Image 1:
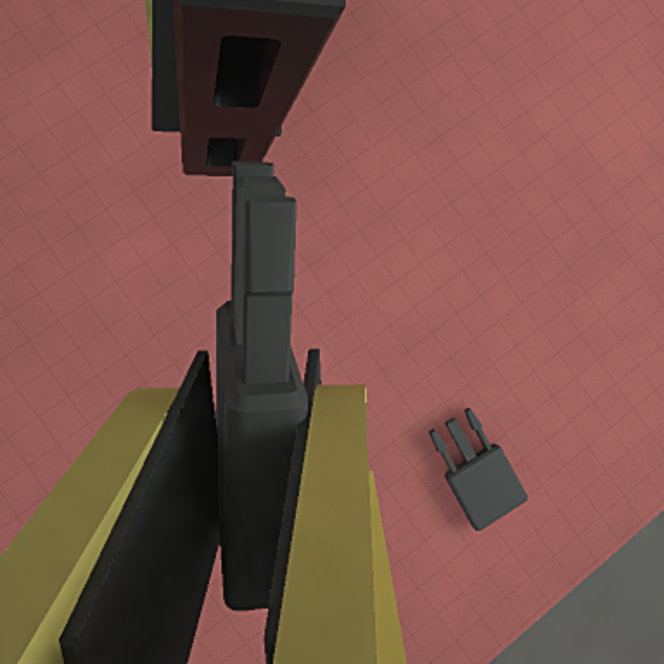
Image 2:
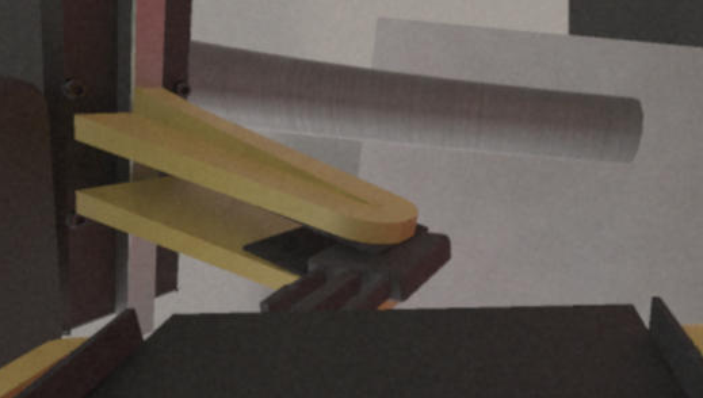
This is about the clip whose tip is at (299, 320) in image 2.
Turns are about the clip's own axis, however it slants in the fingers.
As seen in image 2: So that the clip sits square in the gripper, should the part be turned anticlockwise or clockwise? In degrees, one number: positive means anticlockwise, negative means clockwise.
-14
